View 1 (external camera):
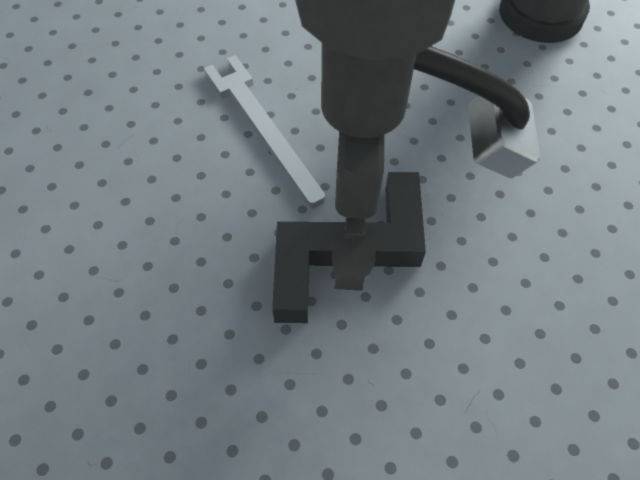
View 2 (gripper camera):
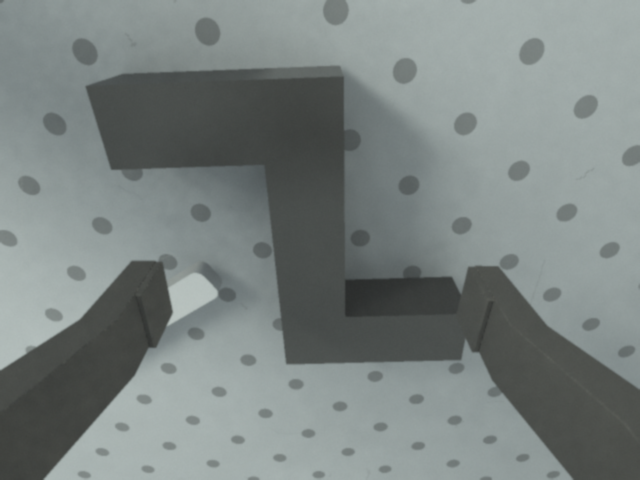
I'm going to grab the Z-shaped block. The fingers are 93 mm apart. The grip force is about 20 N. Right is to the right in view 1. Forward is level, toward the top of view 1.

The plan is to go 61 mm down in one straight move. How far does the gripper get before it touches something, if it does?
About 52 mm
